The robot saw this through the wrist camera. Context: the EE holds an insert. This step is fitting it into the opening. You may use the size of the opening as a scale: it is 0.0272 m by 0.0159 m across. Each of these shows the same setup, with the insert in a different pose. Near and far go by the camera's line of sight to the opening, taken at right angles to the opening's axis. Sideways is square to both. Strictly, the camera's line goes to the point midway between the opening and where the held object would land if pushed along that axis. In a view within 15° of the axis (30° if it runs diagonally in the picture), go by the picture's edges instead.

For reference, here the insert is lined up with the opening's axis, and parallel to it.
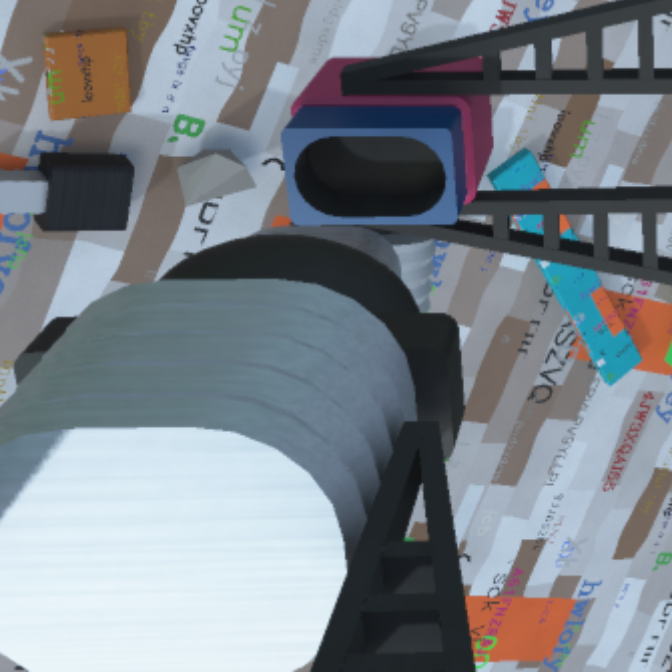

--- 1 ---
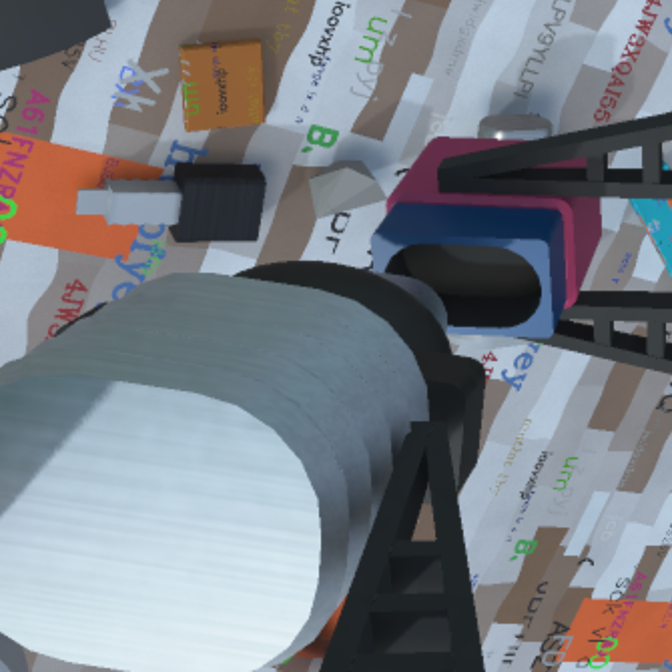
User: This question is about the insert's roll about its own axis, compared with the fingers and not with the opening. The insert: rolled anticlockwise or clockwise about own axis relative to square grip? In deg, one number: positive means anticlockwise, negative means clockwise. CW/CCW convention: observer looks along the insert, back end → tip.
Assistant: -8
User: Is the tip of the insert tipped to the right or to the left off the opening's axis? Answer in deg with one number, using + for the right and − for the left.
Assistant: +6

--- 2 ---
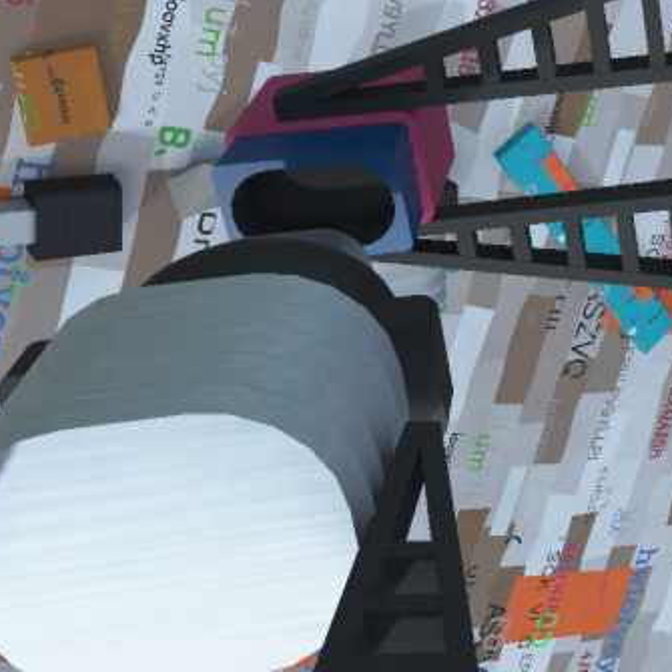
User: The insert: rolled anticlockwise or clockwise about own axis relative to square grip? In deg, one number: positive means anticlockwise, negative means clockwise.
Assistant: +5
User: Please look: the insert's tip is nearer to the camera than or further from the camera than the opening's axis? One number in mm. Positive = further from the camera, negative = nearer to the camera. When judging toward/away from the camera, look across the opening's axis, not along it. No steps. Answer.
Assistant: +2.2
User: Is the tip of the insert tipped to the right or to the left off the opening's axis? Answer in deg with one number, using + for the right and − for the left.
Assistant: -1

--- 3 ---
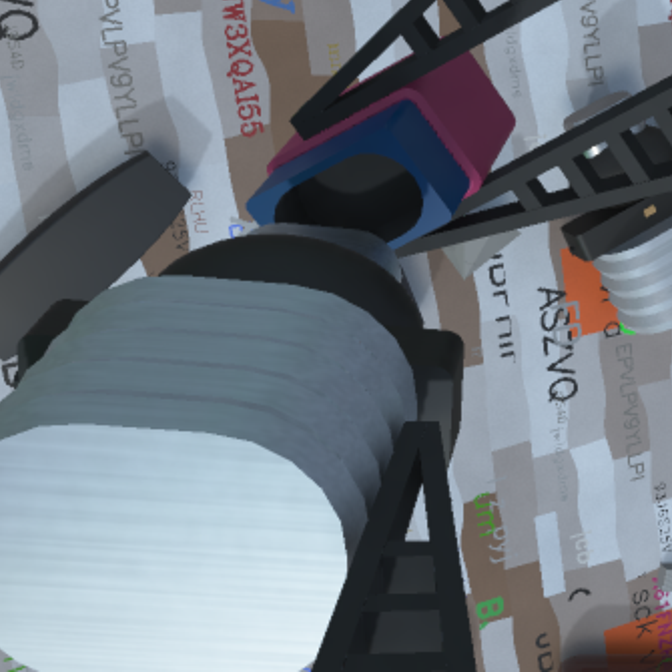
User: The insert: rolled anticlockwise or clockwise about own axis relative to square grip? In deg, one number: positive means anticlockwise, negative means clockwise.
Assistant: -6
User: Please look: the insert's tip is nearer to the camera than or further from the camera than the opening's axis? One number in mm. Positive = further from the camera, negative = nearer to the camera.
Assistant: +2.6
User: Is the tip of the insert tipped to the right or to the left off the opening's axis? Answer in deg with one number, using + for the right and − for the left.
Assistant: -3

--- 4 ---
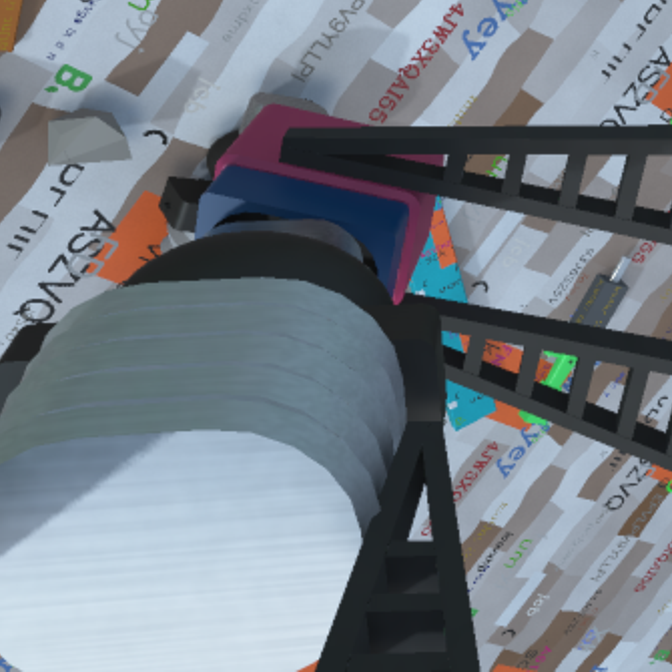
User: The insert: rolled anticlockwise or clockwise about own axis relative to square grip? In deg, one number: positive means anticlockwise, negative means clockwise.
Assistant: 0
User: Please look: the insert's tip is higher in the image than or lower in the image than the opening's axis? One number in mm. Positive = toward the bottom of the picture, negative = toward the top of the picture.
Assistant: -1.6
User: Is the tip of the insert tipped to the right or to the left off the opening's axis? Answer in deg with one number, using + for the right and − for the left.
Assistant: -6

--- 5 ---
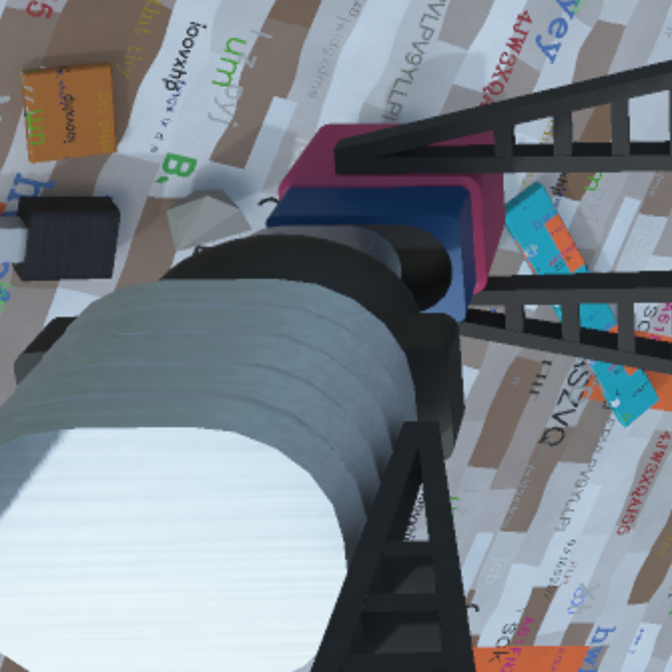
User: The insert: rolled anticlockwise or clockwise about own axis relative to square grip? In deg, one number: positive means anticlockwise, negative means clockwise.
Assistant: 0
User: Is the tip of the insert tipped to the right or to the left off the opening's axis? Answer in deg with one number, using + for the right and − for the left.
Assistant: 0

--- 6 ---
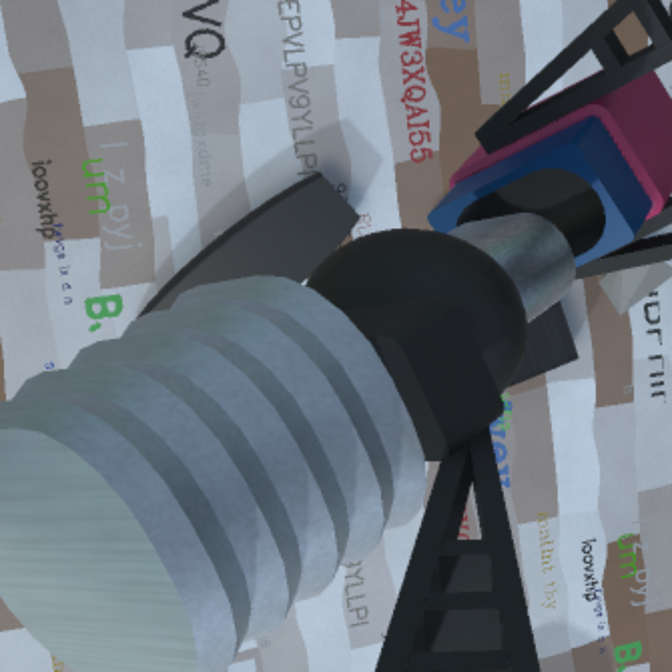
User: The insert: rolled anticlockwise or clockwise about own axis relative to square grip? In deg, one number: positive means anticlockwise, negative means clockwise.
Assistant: +25
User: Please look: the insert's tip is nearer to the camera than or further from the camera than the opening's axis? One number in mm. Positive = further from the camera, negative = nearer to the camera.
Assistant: -2.2
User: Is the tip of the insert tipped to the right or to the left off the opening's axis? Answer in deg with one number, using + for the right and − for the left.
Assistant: +15

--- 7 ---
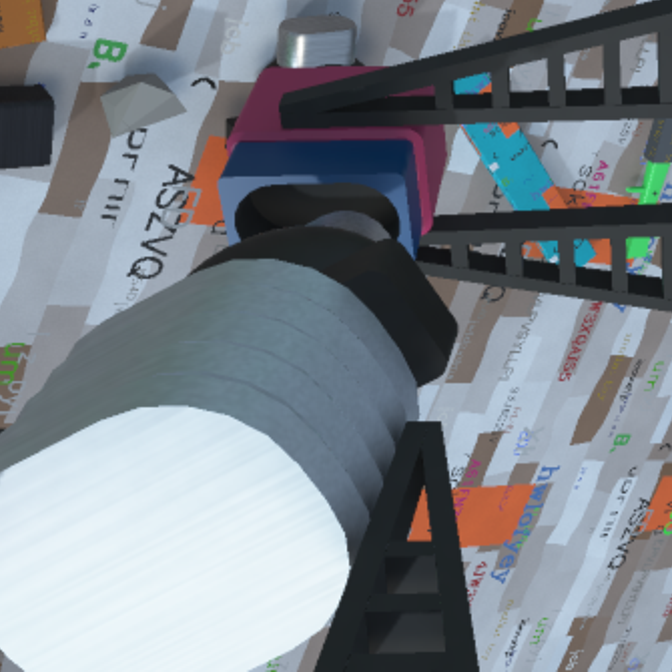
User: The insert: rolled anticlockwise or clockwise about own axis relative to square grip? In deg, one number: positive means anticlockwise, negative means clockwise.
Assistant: +29
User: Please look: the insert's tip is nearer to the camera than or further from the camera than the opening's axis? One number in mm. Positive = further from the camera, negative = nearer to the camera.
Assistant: -3.8
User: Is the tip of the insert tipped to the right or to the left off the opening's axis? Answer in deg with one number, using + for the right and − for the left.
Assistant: +5
